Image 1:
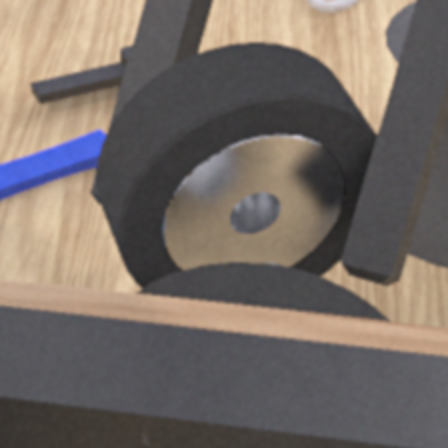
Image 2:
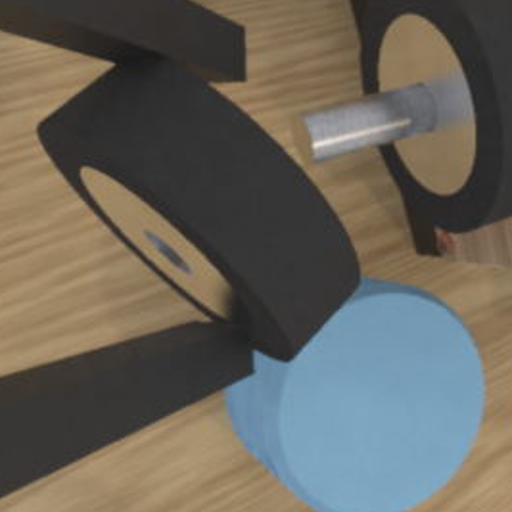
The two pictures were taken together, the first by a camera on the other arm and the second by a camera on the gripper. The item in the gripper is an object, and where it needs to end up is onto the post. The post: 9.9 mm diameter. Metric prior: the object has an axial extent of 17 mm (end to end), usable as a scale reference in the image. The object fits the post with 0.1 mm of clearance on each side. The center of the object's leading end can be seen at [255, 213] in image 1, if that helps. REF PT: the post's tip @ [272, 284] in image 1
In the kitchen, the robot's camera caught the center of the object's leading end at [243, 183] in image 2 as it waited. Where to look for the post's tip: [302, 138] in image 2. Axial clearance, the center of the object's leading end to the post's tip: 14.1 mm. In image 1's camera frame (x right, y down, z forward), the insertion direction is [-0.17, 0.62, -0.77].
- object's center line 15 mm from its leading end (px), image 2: [178, 243]
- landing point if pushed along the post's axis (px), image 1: [246, 260]
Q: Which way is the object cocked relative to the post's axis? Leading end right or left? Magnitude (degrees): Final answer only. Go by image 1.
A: right, 26.2°
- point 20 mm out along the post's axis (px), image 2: [194, 165]
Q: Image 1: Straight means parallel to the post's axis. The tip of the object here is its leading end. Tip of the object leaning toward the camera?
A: No
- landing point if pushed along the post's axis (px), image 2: [318, 162]
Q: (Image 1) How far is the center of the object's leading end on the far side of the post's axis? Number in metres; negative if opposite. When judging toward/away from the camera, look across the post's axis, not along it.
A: -0.0045
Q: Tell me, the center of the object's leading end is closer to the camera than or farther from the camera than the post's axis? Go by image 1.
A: closer
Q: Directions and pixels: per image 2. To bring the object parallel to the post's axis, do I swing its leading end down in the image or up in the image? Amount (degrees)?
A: down, 26.0°
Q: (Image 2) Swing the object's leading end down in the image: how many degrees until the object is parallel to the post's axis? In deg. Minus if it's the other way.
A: +26.0
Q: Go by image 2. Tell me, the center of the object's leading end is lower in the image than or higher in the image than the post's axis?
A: lower
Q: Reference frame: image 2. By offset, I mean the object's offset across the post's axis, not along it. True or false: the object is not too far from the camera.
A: True
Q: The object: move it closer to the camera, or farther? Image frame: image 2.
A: Farther
